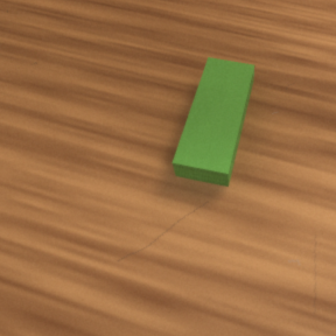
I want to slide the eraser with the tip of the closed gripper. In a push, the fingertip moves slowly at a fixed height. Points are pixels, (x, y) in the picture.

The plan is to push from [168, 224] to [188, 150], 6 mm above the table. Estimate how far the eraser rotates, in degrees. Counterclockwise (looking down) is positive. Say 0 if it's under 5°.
-12
